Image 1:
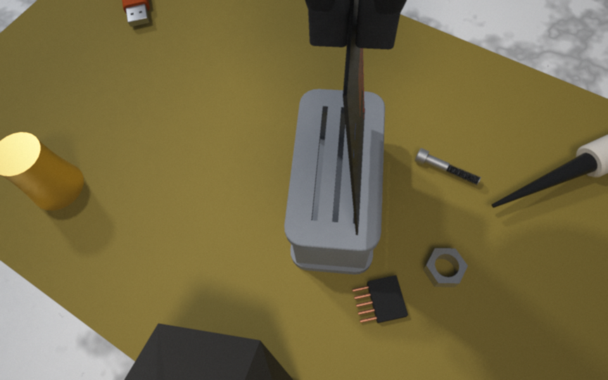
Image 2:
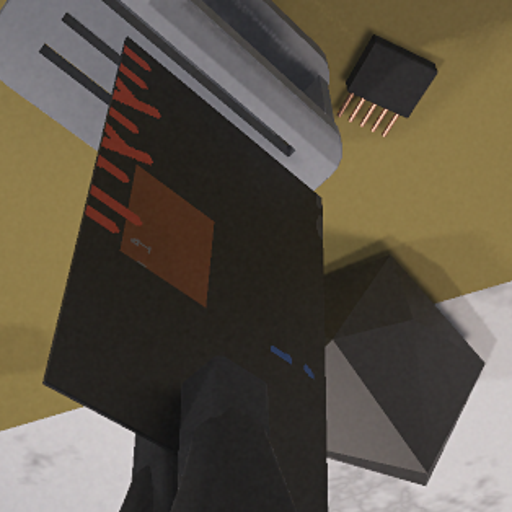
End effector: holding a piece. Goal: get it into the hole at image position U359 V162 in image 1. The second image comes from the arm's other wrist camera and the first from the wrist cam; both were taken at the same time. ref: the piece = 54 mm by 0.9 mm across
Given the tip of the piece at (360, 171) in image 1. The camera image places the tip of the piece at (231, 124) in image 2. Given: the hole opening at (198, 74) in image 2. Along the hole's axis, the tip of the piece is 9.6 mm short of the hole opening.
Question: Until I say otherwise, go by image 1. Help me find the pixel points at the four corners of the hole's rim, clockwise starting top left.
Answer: (359, 108), (365, 108), (359, 224), (352, 223)

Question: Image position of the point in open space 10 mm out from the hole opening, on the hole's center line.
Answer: (361, 151)

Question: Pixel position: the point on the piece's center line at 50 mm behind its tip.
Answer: (356, 94)

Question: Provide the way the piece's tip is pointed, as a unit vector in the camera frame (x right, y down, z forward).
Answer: [0.14, 0.42, 0.90]

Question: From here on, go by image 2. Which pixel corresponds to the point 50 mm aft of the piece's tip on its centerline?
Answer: (216, 294)

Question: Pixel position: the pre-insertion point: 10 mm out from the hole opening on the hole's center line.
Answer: (197, 98)

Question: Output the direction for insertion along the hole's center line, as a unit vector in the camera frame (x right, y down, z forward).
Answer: [0.00, -0.78, 0.63]

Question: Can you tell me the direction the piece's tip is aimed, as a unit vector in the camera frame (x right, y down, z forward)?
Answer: [0.06, -0.81, 0.58]

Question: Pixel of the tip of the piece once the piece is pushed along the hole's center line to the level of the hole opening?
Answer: (230, 100)

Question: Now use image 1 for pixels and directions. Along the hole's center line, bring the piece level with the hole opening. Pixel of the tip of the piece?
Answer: (358, 181)

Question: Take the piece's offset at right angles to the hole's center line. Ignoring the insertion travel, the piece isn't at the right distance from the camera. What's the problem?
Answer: It's too close to the camera.

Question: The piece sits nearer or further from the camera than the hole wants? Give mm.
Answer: Nearer, 8.8 mm.
